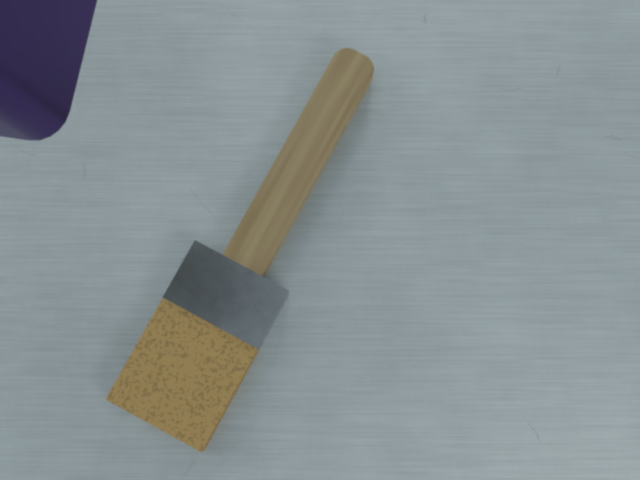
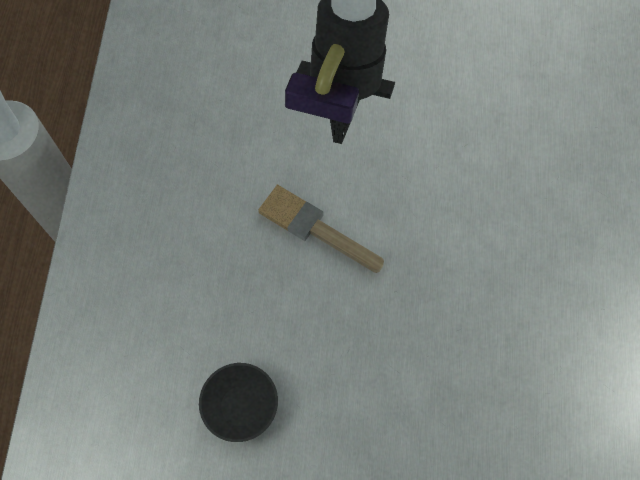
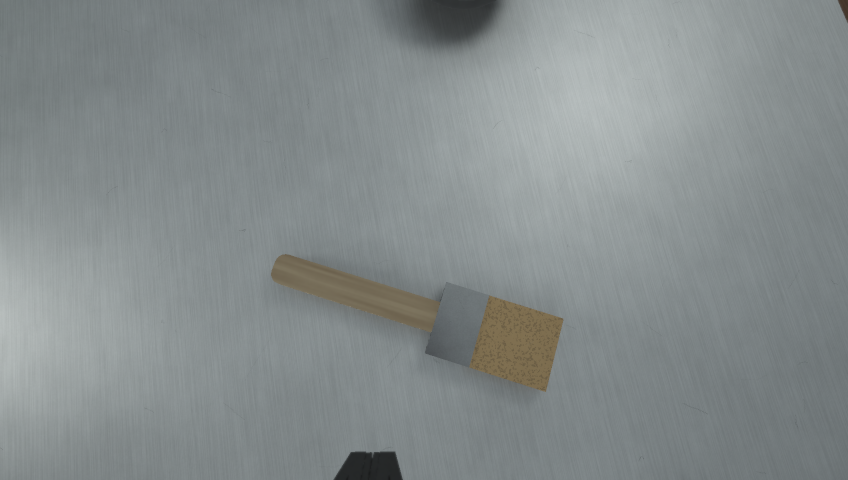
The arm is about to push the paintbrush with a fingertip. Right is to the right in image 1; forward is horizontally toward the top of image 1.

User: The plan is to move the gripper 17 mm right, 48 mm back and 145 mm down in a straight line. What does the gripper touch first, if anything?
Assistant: Nothing
